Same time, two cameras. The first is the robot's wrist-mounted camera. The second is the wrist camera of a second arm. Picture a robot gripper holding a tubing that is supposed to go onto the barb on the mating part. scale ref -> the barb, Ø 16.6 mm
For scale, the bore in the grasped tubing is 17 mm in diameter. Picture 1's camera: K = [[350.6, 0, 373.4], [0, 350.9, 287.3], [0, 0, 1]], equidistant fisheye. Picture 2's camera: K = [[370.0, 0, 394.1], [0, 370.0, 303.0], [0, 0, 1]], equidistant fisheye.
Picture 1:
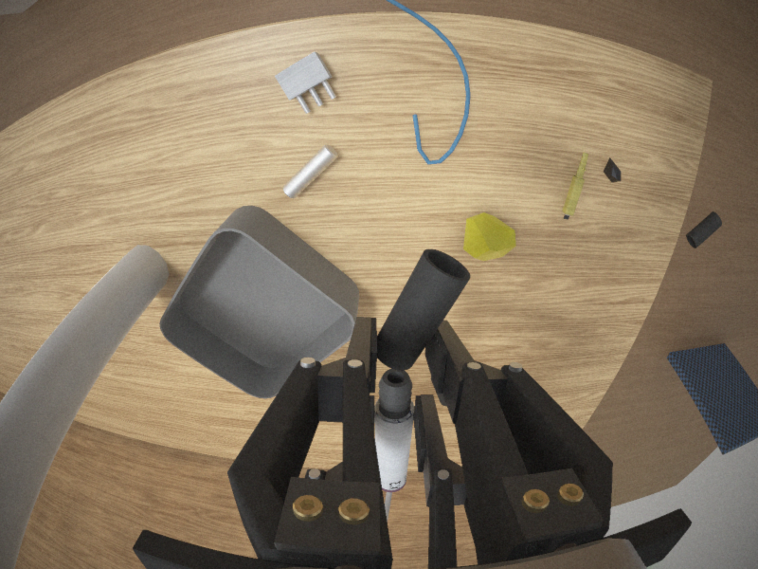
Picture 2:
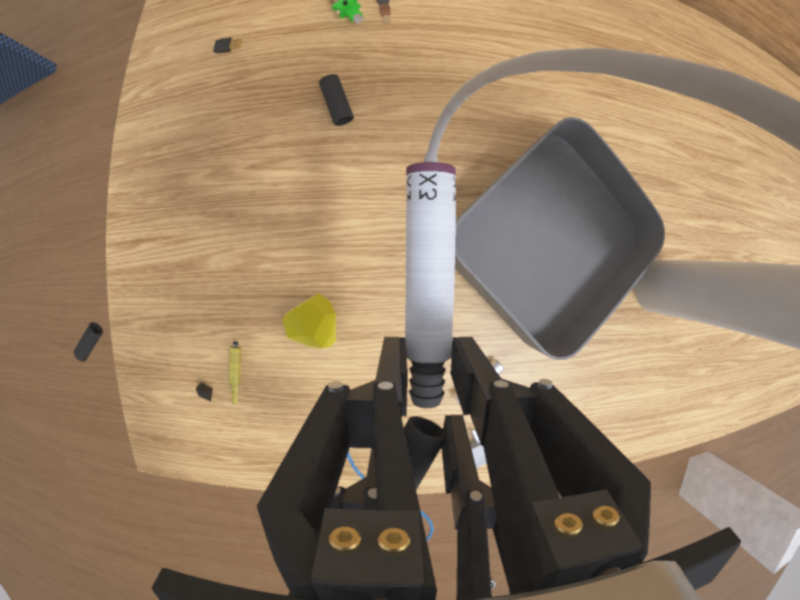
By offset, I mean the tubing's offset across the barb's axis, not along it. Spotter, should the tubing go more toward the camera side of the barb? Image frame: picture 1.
Yes

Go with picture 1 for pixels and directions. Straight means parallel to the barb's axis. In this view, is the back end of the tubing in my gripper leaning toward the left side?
No

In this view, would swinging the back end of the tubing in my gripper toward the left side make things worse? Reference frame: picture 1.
No

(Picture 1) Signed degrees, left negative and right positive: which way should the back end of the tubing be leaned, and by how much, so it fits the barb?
-24°

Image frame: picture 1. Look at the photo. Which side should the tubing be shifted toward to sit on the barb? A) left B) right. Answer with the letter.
B

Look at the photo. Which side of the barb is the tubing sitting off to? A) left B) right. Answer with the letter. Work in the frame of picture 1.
A

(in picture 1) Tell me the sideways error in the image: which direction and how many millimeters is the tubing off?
Left, 1.6 mm
